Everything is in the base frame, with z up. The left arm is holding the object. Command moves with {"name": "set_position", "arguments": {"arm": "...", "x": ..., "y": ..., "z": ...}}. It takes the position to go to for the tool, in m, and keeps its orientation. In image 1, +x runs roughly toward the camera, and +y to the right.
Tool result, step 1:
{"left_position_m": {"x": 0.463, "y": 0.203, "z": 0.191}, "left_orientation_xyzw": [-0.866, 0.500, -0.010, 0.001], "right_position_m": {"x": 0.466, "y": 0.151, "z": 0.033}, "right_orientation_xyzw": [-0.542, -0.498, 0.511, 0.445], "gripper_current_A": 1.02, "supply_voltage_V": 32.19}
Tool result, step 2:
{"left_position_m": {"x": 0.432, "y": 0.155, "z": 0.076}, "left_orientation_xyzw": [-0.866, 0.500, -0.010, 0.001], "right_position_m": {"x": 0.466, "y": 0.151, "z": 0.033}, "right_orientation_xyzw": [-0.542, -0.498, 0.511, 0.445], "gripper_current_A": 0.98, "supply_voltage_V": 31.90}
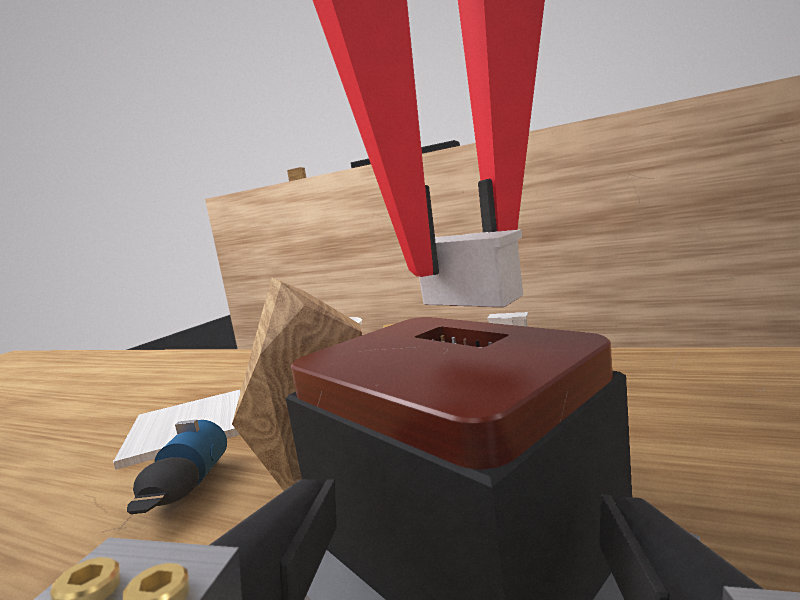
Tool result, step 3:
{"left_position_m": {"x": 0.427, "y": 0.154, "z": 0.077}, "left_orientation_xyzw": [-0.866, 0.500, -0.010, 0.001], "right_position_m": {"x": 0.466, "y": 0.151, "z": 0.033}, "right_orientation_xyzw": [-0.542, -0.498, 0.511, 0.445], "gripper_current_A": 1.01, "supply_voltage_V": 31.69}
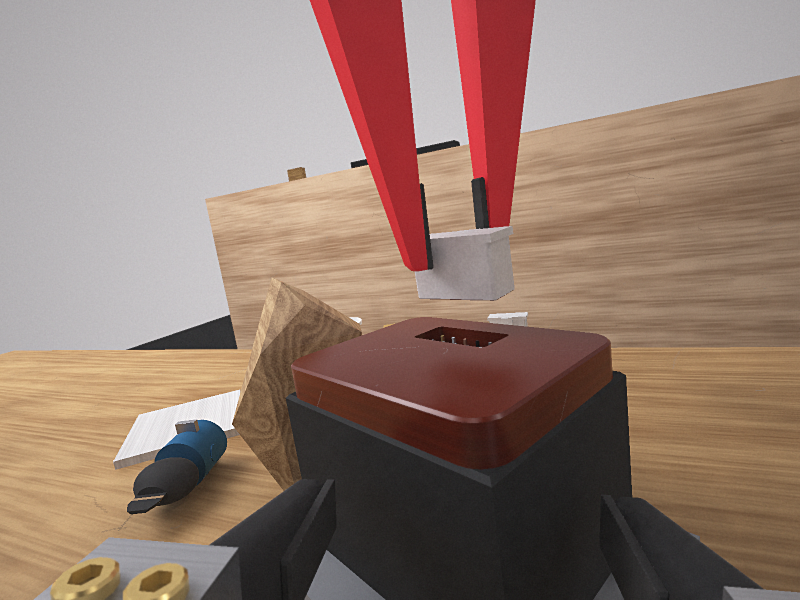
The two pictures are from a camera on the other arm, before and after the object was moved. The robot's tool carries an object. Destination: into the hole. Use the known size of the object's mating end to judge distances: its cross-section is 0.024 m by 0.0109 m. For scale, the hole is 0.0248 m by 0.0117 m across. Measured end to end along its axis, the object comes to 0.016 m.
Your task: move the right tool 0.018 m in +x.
{"name": "set_position", "arguments": {"arm": "right", "x": 0.484, "y": 0.151, "z": 0.033}}
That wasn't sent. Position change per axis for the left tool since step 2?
{"x": -0.005, "y": -0.001, "z": 0.001}
